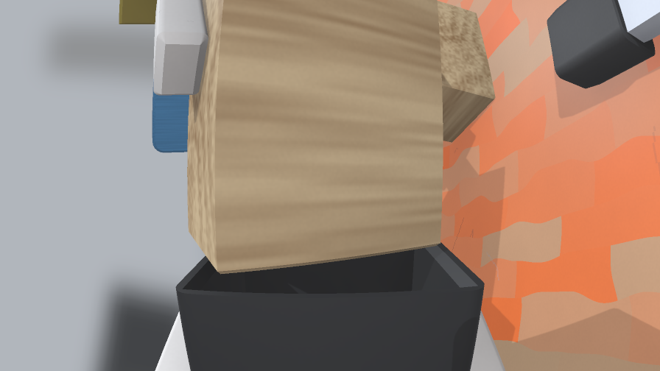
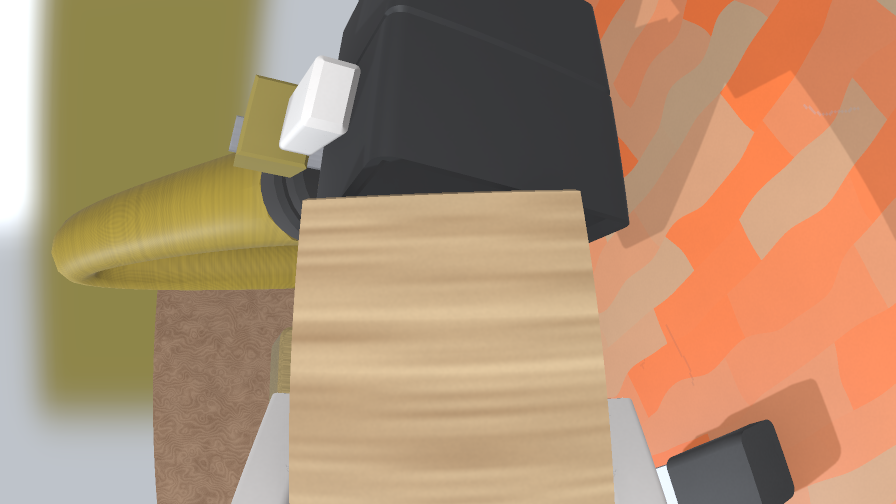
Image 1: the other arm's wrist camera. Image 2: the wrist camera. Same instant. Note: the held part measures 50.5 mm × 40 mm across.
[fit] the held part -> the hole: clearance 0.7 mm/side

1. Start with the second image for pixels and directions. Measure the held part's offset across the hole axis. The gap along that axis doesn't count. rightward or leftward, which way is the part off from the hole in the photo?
leftward
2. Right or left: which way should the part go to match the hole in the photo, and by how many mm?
Right, 5 mm
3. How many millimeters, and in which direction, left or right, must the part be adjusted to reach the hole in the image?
5 mm, right
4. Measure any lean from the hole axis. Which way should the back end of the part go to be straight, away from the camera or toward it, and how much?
Away from the camera, 4 degrees.
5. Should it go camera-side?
No.
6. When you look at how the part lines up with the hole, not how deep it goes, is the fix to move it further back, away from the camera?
Yes
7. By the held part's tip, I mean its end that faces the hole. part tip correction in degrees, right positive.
3
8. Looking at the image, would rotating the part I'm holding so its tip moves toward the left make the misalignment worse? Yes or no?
Yes
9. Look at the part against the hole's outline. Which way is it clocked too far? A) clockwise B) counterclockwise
B
